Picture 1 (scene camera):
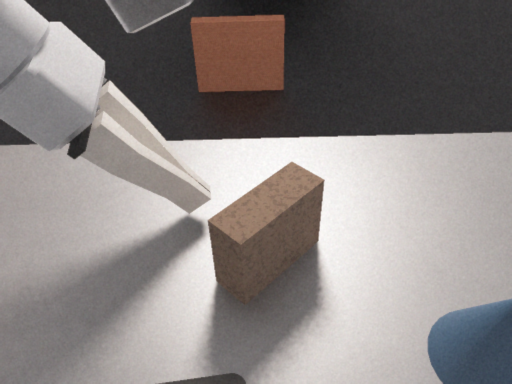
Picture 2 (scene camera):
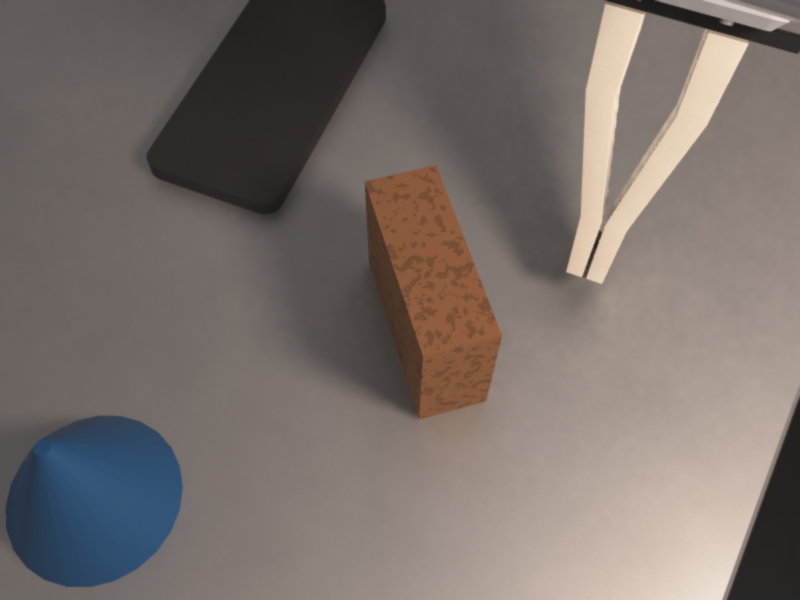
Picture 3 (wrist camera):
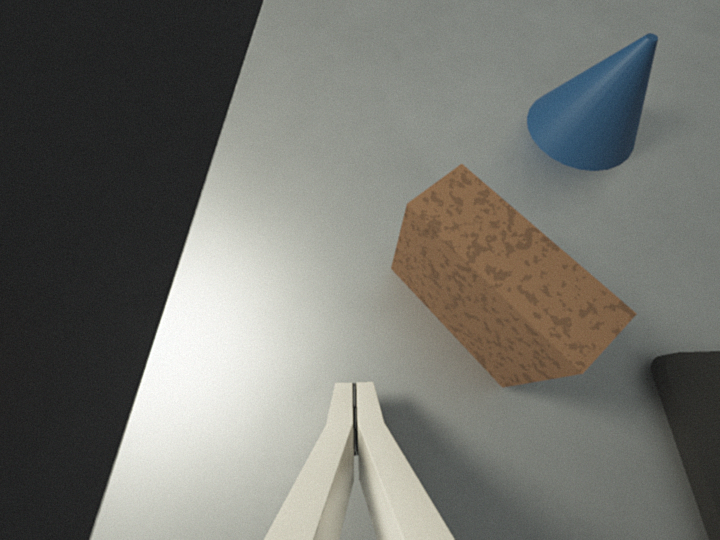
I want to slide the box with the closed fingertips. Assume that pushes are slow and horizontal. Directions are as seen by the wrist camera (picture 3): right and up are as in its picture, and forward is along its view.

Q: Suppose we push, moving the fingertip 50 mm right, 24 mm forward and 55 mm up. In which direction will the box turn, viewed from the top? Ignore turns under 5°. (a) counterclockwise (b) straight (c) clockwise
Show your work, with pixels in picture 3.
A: The push goes from [355, 407] to [456, 276].
In picture 3, it goes mostly up.
The center of mass is at [483, 285]. Projected to the push's height, it's at [472, 297].
The push's line passes left of the center of mass.
Pushing up, left of the center of mass, turns it clockwise.
Answer: c

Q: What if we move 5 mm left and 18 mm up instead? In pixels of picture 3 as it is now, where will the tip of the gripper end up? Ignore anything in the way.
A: [343, 364]
